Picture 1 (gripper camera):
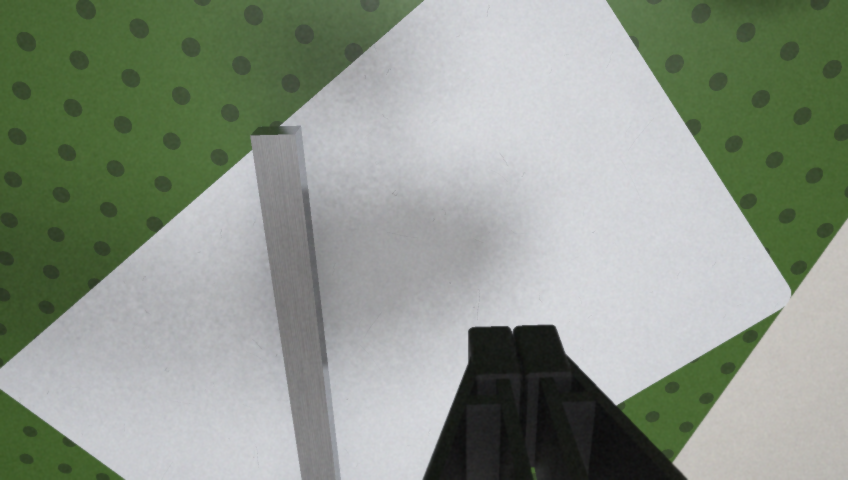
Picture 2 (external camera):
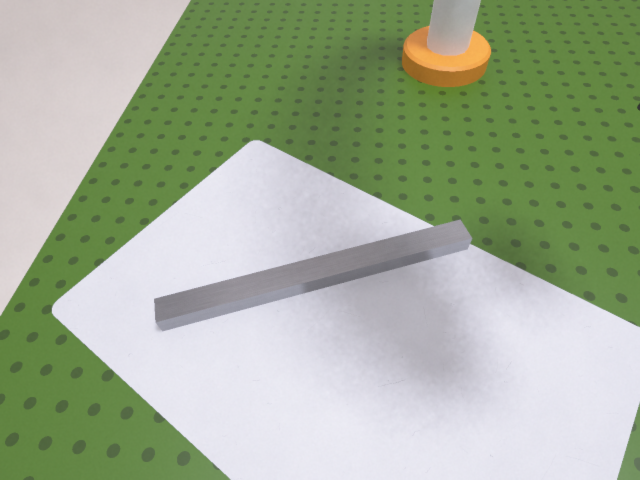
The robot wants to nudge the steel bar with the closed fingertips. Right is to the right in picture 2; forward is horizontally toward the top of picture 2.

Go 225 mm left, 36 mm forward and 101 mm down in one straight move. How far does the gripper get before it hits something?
All the way
